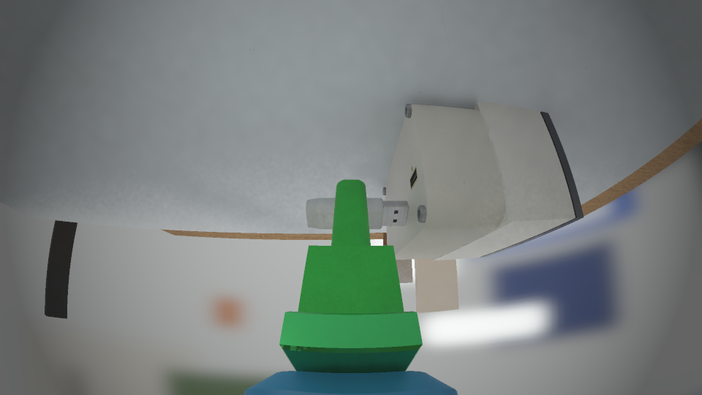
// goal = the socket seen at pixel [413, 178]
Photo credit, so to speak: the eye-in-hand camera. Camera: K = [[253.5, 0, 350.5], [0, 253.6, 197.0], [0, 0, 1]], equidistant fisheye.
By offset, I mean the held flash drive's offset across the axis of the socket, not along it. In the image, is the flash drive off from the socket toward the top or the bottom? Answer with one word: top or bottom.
bottom
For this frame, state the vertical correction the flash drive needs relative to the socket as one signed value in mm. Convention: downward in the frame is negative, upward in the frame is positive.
+16 mm
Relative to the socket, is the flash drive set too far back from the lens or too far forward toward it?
Too far back from the lens, 6 mm.
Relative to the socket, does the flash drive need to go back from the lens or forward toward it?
Forward toward the lens, 6 mm.
